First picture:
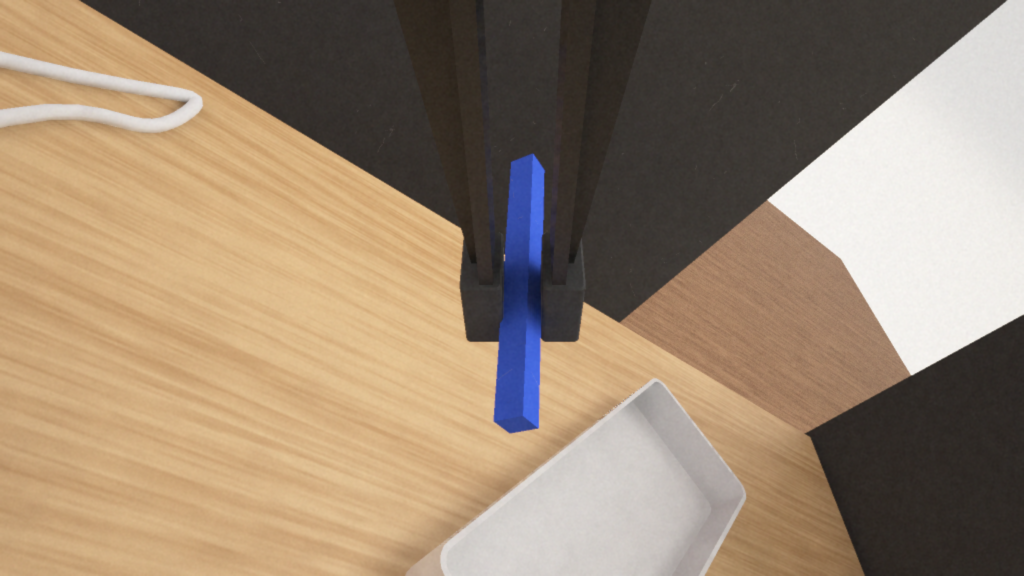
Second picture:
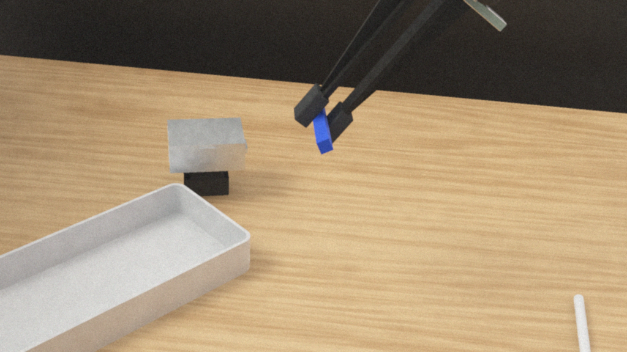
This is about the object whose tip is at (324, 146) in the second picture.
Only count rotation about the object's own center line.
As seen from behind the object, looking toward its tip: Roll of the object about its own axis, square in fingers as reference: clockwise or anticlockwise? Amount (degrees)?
28 deg anticlockwise
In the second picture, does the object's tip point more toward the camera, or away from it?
Toward
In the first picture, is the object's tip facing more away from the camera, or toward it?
Away
